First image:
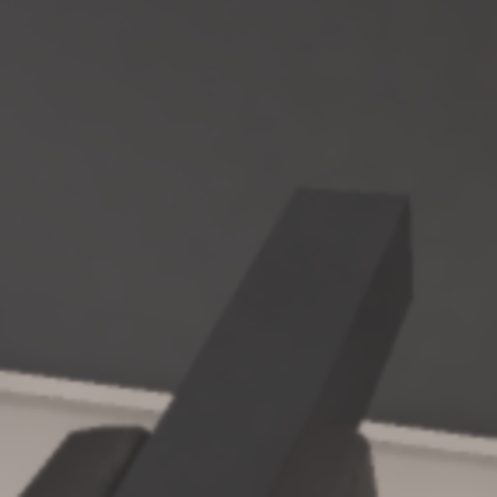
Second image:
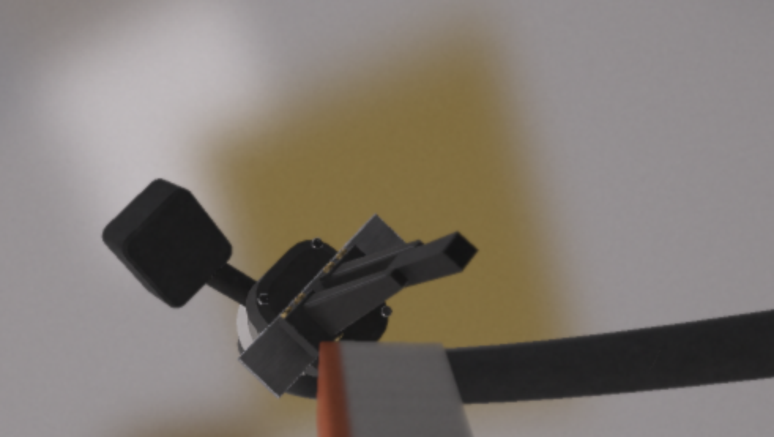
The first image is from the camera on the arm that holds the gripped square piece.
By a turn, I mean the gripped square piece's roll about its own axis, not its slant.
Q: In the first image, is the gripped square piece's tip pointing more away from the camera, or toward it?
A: Away
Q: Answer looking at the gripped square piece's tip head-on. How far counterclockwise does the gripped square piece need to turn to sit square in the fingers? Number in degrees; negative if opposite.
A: -4
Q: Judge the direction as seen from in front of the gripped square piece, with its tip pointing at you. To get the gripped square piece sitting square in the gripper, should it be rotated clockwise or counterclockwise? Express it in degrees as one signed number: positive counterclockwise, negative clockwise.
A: -4
